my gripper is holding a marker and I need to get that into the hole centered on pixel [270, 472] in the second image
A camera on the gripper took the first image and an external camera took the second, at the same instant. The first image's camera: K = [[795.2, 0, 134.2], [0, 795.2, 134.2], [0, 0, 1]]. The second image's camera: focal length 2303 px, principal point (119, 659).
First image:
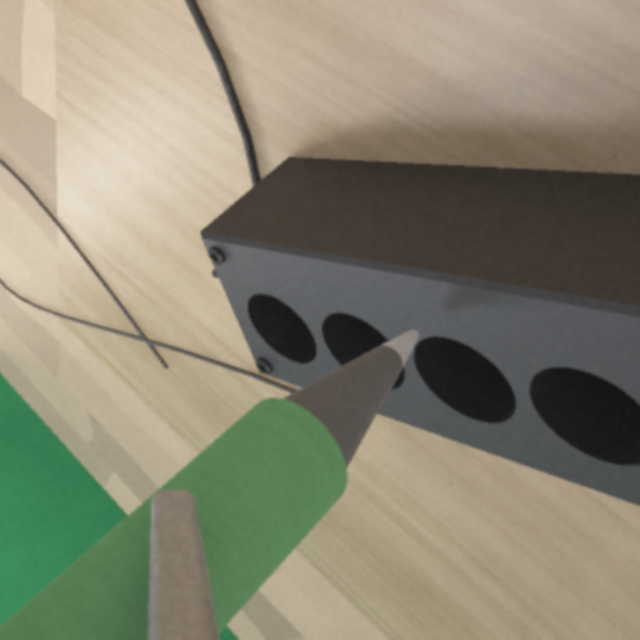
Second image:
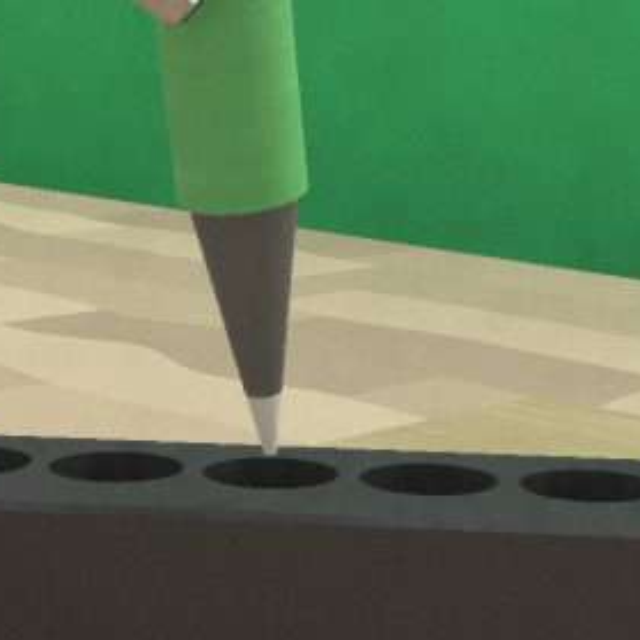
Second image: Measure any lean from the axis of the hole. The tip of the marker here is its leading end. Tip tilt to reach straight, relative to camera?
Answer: 11° toward the camera.
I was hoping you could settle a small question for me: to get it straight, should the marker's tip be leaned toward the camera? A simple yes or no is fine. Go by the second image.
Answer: Yes
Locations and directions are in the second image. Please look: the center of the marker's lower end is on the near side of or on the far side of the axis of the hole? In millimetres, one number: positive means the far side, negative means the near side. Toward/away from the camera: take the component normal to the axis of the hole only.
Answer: -17.2
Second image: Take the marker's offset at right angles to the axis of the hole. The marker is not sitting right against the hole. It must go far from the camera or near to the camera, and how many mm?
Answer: Far from the camera, by 17.2 mm.
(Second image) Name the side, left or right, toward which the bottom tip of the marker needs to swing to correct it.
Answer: left
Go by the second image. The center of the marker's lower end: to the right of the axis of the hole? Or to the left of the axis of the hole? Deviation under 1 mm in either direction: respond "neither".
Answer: neither
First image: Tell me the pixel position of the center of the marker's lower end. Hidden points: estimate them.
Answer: (414, 333)
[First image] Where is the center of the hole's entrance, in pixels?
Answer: (462, 380)
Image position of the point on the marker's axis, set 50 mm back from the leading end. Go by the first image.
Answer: (262, 483)
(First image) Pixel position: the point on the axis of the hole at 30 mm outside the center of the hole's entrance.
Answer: (384, 484)
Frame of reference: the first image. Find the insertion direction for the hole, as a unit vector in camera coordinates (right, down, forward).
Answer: [0.70, -0.49, 0.52]
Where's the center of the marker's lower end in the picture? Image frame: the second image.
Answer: (270, 453)
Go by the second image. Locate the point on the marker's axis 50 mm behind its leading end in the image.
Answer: (235, 130)
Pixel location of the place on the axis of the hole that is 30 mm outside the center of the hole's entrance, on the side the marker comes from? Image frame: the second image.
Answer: (275, 285)
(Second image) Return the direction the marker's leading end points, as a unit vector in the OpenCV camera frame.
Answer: [0.13, 0.87, 0.47]
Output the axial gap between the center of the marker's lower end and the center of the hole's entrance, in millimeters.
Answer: 7.1 mm
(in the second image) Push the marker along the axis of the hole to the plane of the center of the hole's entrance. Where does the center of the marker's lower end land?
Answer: (269, 498)
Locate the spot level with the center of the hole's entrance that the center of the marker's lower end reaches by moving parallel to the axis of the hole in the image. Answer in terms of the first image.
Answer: (433, 311)
